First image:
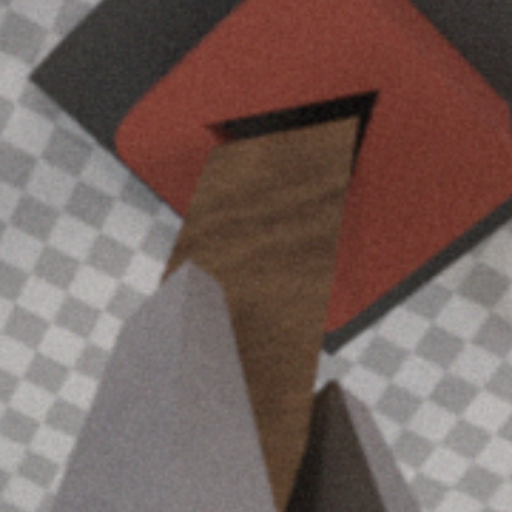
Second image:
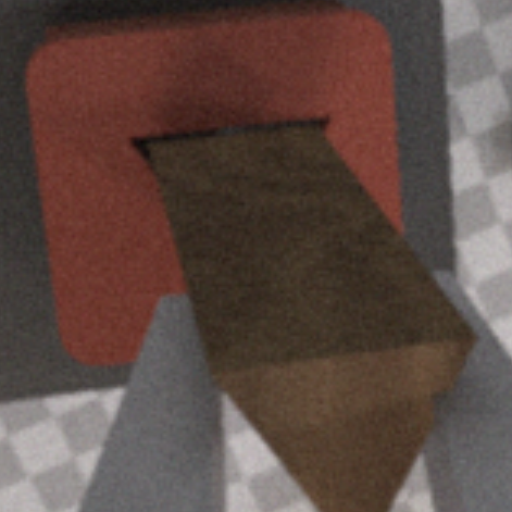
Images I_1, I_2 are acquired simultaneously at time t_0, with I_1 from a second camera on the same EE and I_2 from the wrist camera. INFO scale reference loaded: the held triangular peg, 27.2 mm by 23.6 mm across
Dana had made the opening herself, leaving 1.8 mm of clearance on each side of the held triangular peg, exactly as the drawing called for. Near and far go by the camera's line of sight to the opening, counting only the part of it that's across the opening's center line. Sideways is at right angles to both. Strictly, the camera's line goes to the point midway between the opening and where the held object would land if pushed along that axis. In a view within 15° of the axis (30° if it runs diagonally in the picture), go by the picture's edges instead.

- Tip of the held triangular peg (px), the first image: [295, 171]
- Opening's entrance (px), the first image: [304, 155]
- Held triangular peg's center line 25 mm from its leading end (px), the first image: [279, 234]
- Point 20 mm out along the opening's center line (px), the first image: [292, 203]
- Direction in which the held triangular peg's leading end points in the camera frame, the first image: [0.11, -0.49, 0.86]
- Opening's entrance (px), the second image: [236, 184]
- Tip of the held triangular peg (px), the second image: [237, 182]
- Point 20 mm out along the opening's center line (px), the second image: [250, 216]
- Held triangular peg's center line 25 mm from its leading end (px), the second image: [257, 225]
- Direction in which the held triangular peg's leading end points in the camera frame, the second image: [-0.19, -0.29, 0.94]
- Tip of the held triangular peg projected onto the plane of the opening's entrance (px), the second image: [234, 175]
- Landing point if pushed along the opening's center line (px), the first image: [298, 160]
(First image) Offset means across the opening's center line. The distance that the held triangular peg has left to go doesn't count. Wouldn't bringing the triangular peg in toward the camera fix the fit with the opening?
Yes
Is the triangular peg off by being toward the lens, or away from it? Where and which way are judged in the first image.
Away from the lens, 1.4 mm.
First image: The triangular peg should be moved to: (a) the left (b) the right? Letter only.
b
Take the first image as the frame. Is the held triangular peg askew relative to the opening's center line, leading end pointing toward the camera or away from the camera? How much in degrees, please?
Away, 1 deg
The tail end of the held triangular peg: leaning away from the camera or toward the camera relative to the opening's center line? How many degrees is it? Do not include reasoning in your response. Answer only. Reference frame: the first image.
Toward, 1 deg
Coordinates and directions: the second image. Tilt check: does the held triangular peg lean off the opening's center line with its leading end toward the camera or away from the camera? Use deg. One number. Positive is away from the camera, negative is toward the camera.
-1
